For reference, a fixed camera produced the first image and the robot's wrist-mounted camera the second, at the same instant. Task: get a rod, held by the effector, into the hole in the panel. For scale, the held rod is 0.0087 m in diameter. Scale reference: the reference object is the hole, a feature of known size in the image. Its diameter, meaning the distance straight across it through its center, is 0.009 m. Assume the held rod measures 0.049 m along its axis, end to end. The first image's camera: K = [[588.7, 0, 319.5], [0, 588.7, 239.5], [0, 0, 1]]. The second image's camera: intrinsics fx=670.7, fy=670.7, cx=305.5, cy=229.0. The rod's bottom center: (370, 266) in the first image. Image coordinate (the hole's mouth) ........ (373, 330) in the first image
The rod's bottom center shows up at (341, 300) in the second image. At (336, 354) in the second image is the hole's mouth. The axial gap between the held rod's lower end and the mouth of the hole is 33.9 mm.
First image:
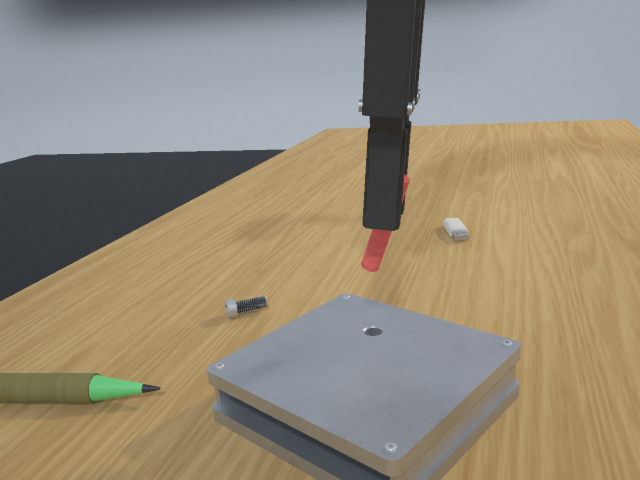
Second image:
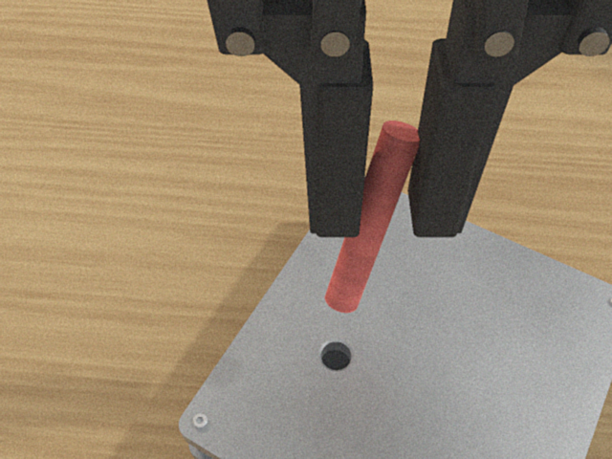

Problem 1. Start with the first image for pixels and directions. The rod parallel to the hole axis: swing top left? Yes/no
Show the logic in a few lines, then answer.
Bottom at (370, 266)
20 mm back along its center line: (381, 232)
If it were straight, that would be at (367, 225)
The difference has a component of 13.2 px right
At about 2.21 px/mm, that's 13.2 / 2.21 = 6.0 mm
Its top leans asin(6.0 / 20) = 17° that way, so its bottom points left
So: Yes
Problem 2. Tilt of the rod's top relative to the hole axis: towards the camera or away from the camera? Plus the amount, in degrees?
Towards, 17°
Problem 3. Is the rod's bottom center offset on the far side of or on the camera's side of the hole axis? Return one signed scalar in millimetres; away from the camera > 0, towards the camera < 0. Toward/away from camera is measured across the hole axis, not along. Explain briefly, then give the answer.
The first image: bottom at (370, 266), hole at (373, 330)
The second image: bottom at (341, 300), hole at (336, 354)
Let g be the gap along the axis, d the offset away from the first image's camera, and s the offset to the right in the first image
s ≈ 0.0 mm
In the first image it looks 30.1 mm out along the axis: 0.89 g + 0.46 d = 30.1
In the second image it looks 0.0 mm across the axis (right is positive): -0.97 d - 0.26 s = 0.0
Solving: g = 33.8 mm, d = 0.0 mm
So: 0.0
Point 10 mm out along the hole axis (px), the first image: (372, 312)
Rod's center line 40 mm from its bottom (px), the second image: (389, 166)
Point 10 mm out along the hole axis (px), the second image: (337, 340)
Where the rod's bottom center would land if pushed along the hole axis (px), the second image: (336, 355)
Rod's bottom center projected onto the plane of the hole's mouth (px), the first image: (373, 330)
